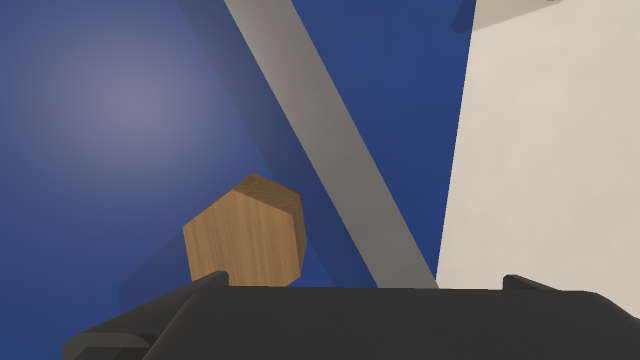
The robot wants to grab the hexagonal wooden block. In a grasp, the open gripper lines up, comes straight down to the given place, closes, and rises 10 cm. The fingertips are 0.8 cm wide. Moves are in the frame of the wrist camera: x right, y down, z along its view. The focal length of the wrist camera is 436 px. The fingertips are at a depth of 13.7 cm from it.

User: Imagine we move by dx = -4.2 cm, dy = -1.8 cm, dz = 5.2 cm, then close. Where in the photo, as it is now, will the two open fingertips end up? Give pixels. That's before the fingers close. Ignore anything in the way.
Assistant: (158, 211) and (355, 213)

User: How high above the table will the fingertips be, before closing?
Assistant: 2.2 cm

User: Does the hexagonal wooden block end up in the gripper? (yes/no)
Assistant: yes

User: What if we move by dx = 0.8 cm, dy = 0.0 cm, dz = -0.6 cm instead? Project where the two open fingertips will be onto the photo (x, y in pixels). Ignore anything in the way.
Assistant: (251, 286) and (538, 289)

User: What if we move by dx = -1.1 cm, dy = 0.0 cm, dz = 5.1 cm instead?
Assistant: (227, 254) and (426, 257)
